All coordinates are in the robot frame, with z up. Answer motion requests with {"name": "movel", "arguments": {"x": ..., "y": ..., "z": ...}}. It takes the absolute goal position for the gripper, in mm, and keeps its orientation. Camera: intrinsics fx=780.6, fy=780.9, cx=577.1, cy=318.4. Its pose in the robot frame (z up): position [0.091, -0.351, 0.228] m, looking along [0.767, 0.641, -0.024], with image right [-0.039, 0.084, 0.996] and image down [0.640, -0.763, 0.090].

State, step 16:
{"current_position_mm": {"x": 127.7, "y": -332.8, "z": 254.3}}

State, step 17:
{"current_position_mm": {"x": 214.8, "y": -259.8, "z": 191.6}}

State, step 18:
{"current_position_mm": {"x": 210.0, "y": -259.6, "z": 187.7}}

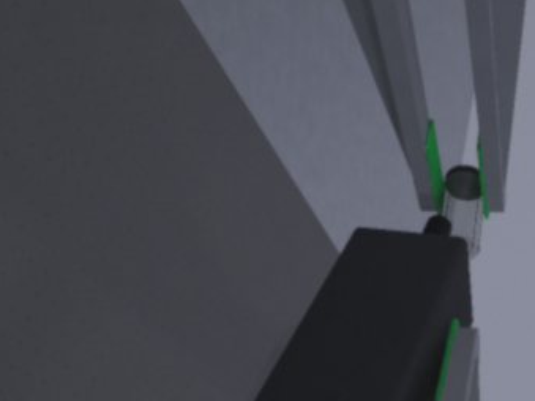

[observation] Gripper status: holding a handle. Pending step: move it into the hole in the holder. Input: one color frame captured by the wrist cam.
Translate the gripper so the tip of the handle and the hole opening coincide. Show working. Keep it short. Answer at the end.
Now at {"x": 210.0, "y": -259.6, "z": 187.7}
Move by {"x": 7.5, "y": 1.0, "z": 3.0}
x: 210.0 + 7.5 = 217.5
y: -259.6 + 1.0 = -258.6
z: 187.7 + 3.0 = 190.7
So: {"name": "movel", "arguments": {"x": 217.5, "y": -258.6, "z": 190.7}}
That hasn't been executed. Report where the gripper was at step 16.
{"x": 127.7, "y": -332.8, "z": 254.3}
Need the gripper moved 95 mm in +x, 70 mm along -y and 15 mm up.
{"name": "movel", "arguments": {"x": 305.0, "y": -329.6, "z": 202.7}}
